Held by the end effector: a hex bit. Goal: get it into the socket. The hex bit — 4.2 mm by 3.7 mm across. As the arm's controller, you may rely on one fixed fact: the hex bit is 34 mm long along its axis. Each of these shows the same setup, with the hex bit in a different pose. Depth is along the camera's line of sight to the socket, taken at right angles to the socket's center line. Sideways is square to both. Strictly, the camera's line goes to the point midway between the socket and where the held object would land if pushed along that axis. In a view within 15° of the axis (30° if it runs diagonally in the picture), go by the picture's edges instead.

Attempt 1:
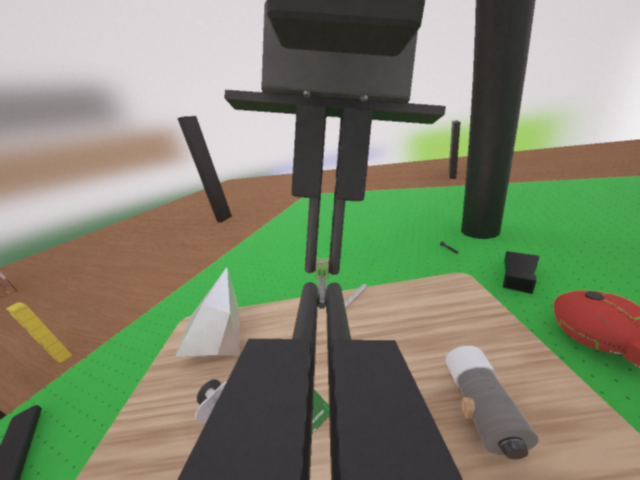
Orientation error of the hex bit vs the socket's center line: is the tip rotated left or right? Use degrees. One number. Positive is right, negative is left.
0
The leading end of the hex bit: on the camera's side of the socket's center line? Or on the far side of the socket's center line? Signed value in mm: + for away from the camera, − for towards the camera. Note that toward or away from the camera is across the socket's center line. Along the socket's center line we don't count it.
-0.2
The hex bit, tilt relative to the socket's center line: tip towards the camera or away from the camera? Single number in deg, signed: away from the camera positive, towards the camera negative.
0
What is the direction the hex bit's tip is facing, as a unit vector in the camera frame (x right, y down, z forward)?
[0.01, -0.20, 0.98]

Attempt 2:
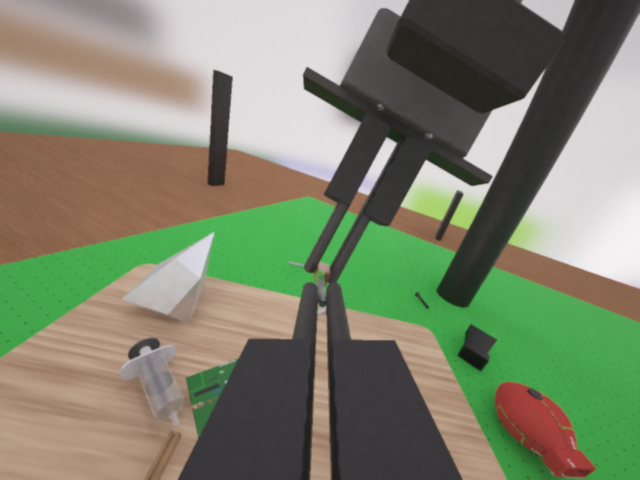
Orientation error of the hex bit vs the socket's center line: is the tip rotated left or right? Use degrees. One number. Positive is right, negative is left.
-2
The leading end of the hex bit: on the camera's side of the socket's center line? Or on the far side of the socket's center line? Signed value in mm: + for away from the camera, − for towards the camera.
0.5
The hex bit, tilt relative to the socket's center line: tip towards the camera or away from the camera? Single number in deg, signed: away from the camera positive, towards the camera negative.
3
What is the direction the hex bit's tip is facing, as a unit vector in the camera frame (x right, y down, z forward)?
[-0.03, -0.12, 0.99]

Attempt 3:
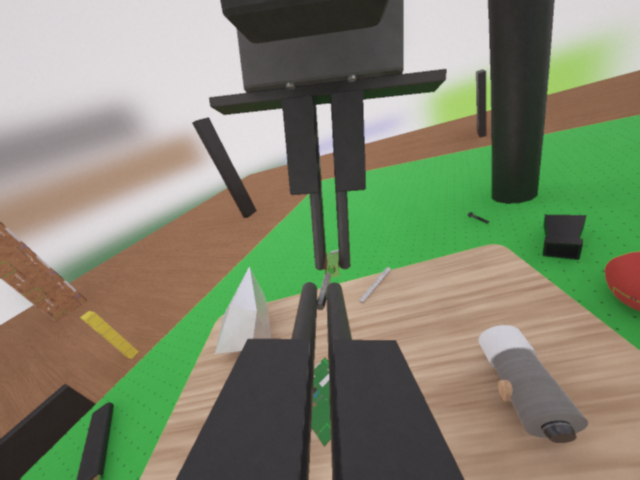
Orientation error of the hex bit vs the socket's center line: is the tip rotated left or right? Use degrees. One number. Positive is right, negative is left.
2
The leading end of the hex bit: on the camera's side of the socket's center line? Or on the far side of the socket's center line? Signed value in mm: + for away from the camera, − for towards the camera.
0.5
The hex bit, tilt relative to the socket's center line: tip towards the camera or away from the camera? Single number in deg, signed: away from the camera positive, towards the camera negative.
-1
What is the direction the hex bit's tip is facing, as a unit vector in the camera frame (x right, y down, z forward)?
[0.13, -0.28, 0.95]

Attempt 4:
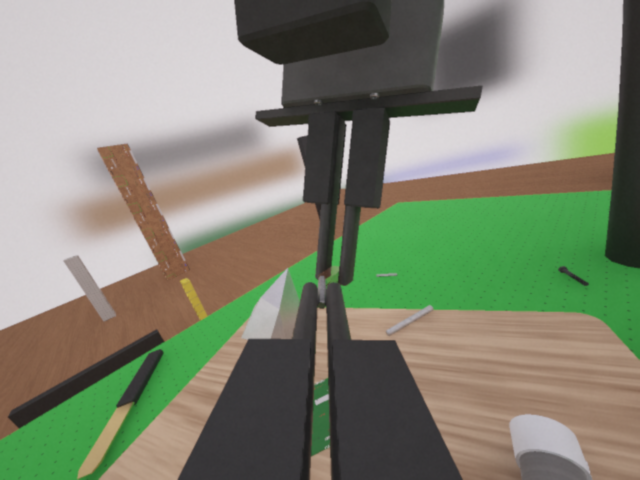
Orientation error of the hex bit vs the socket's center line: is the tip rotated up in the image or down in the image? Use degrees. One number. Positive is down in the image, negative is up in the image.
-17
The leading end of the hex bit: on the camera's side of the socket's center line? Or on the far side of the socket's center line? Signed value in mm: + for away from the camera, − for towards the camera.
-2.3
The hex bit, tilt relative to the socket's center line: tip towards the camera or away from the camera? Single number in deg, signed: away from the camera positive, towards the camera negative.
18
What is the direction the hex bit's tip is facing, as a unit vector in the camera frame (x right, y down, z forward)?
[0.01, -0.20, 0.98]

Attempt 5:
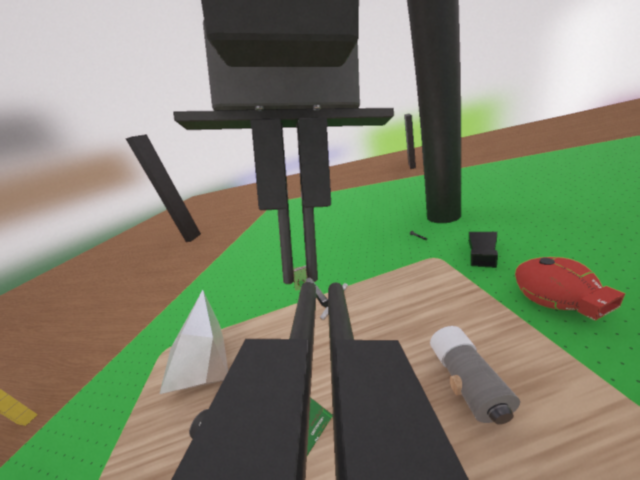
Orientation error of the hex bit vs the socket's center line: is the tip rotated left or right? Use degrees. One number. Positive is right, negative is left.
-10
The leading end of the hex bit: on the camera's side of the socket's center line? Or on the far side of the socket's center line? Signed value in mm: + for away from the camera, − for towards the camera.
-4.6
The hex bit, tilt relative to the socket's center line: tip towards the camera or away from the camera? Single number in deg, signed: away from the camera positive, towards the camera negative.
0
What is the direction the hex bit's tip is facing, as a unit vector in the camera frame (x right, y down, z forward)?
[-0.28, -0.15, 0.95]

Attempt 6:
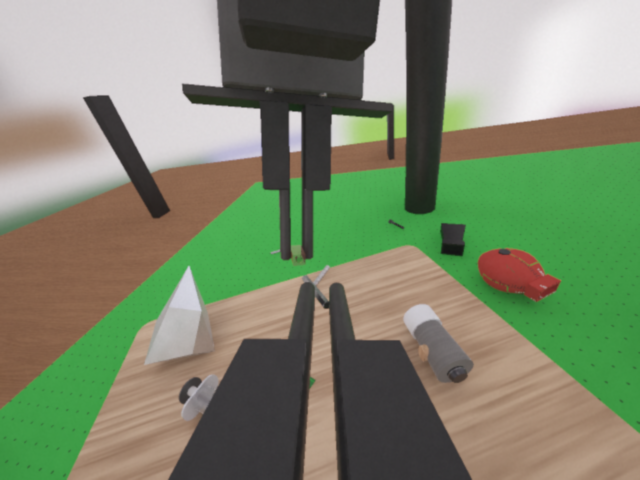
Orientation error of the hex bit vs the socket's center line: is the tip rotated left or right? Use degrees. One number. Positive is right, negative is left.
-9
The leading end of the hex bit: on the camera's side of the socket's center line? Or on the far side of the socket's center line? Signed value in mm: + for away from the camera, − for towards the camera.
1.9
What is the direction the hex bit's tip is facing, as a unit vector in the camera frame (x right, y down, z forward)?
[-0.36, -0.23, 0.91]

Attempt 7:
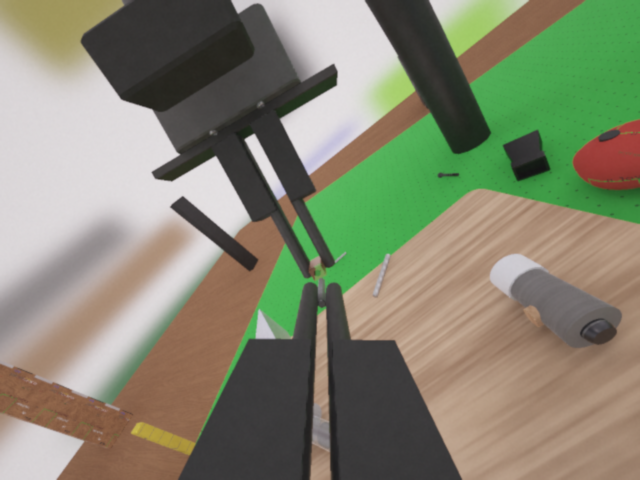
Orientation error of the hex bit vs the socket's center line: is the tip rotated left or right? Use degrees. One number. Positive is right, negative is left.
-1
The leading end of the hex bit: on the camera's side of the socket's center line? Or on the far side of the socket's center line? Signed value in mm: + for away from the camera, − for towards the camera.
1.1
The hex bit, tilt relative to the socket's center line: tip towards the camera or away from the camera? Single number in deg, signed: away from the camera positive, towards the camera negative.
3
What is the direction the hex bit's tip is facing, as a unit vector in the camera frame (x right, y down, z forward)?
[0.00, -0.14, 0.99]

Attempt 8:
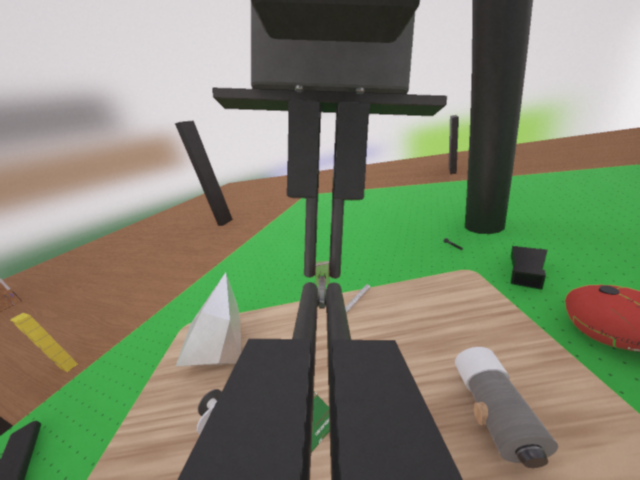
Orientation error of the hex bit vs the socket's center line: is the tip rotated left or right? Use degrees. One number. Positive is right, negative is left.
0
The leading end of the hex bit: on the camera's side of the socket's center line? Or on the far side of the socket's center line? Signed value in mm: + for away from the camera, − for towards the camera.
0.0
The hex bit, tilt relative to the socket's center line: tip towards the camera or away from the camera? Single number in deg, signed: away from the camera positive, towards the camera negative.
0
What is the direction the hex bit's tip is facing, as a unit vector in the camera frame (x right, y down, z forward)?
[0.01, -0.20, 0.98]
